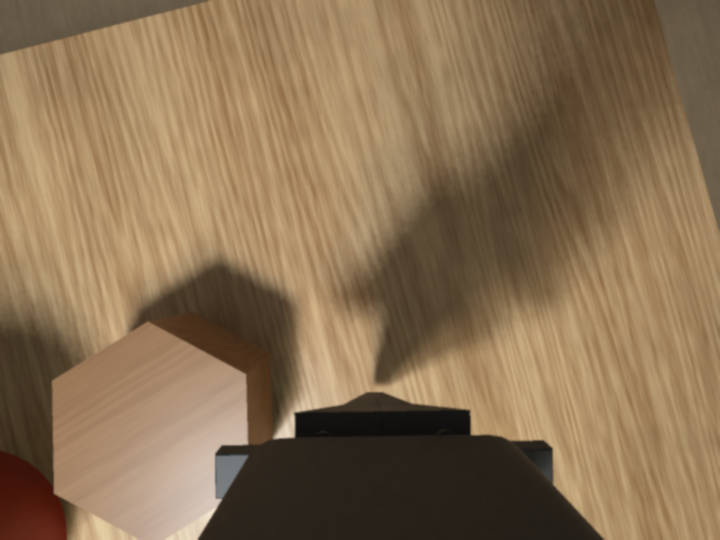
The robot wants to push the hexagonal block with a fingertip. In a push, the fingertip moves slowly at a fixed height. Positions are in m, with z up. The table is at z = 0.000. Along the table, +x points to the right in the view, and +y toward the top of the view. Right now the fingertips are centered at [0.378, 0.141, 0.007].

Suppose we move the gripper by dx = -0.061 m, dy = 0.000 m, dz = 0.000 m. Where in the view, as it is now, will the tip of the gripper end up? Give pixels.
[239, 396]

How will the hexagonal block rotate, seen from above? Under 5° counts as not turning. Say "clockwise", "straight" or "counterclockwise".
straight

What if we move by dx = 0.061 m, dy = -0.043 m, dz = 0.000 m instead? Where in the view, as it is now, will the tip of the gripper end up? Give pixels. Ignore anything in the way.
[509, 490]

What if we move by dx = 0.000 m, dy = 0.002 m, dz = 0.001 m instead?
[374, 393]
